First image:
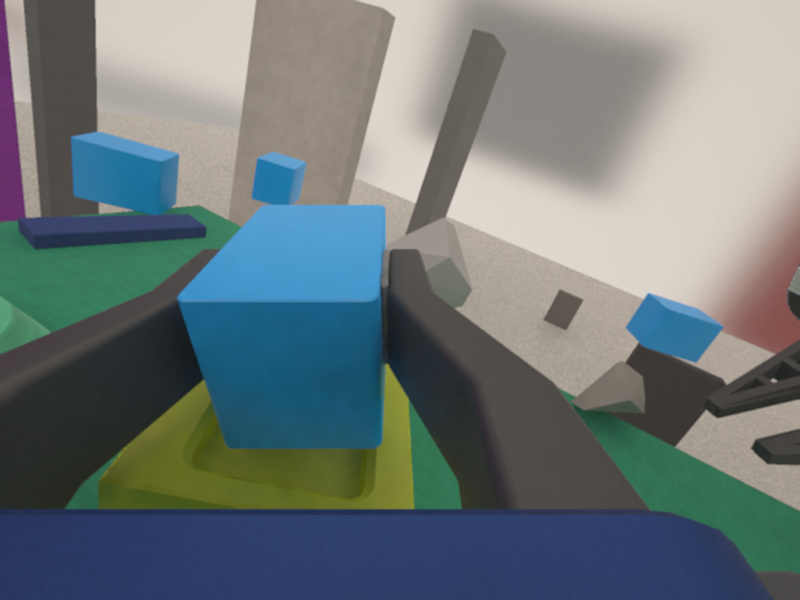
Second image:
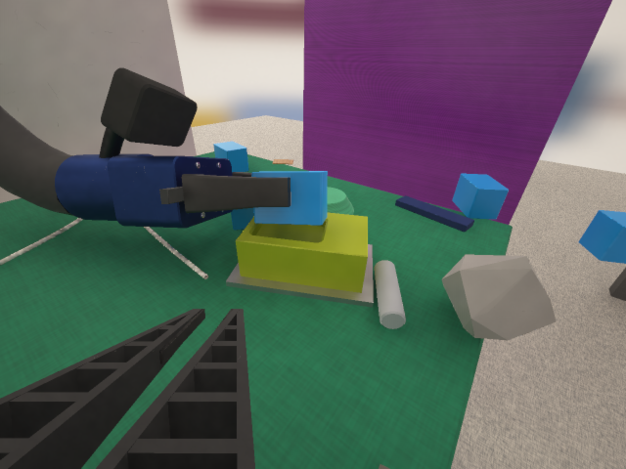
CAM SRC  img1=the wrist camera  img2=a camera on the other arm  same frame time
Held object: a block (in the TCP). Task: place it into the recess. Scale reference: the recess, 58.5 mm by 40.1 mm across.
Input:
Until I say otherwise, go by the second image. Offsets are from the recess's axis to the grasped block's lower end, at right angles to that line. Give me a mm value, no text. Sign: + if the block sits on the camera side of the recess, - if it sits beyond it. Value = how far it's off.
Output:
3.5
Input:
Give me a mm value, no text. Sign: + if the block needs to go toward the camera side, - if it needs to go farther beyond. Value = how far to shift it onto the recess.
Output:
-3.5
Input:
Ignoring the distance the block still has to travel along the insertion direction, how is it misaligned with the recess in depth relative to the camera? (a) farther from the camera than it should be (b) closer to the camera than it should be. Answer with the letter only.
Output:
b
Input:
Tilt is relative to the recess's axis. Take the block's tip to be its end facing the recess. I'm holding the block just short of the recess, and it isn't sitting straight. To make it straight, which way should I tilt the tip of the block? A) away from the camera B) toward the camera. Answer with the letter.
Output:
A
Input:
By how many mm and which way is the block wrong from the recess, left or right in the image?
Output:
1.9 mm right
